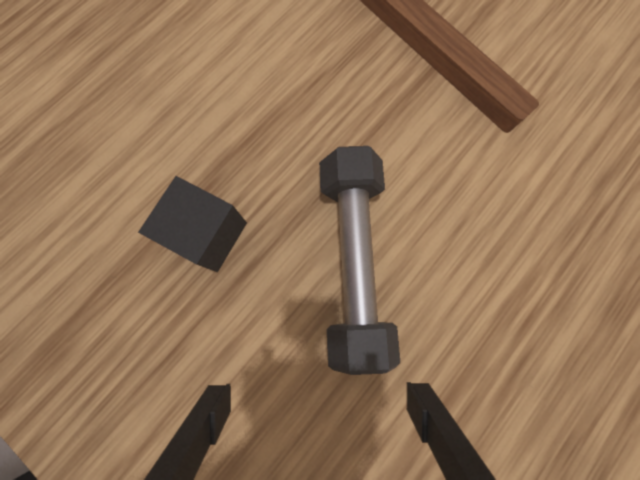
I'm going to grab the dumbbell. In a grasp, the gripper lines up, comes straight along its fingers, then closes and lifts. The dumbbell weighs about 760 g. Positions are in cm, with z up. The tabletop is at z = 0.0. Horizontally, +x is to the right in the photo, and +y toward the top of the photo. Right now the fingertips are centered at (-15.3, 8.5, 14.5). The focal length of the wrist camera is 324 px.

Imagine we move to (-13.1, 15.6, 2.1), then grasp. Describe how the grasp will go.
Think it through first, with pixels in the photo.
Open fingertips: (307, 255) and (387, 254)
Their height above the table: 2.1 cm
Way in: clear.
The fingers overlap it by 1.5 cm from their tips.
Width at the pads: 2.4 cm
Once gripped, the pads press on it head-on.
Weight: about 760 g
Center of mass: (357, 256)
The pads can hold that.
Answer: It's held firmly, and lifts cleanly.

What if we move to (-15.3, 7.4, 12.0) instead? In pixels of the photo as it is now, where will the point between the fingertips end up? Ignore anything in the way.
(318, 409)
